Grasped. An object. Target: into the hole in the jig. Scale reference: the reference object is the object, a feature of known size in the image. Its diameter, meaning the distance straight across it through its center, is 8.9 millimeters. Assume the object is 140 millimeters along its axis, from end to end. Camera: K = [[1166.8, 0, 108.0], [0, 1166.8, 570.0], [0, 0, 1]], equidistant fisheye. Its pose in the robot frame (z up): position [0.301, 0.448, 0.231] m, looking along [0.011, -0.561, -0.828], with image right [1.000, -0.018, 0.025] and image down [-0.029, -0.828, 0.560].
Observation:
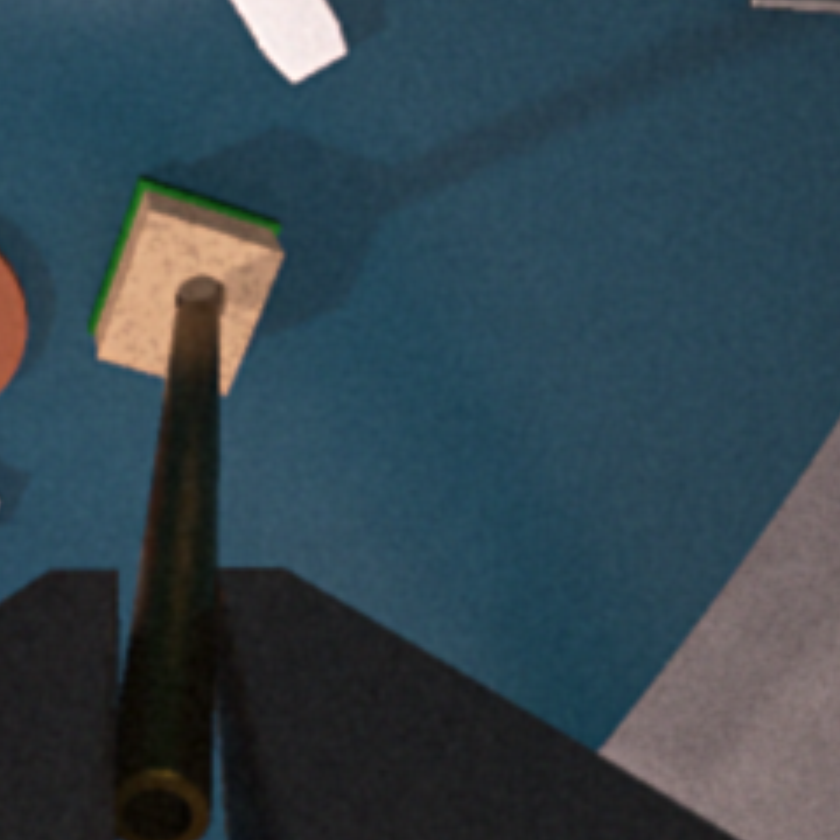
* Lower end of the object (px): (197, 321)
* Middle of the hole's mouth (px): (201, 300)
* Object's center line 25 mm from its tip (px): (194, 363)
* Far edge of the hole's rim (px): (207, 324)
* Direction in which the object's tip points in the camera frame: [0.09, -0.48, 0.88]
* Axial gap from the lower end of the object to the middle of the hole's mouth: 7.2 mm
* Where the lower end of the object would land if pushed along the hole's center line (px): (193, 308)
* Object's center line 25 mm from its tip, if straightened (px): (211, 376)
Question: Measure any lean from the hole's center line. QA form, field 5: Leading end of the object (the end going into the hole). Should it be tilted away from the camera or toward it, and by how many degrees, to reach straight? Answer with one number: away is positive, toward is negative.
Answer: -7°
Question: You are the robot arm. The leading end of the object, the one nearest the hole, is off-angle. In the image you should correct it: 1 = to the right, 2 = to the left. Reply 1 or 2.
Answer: 2
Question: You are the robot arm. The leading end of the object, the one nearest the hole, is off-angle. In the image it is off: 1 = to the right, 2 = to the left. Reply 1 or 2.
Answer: 1
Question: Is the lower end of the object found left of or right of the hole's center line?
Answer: Left
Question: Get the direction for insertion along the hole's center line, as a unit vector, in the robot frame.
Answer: [0.00, 0.00, -1.00]
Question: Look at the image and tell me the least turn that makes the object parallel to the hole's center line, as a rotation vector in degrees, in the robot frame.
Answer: [6, 7, 0]
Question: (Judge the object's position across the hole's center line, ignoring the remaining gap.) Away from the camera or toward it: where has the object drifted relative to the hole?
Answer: Away from it
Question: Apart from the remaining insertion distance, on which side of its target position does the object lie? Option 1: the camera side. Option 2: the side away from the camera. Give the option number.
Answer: 2
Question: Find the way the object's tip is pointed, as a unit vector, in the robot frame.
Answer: [0.11, -0.10, -0.99]
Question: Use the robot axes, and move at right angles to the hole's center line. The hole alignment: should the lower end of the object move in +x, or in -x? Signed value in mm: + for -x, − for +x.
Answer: -1.5
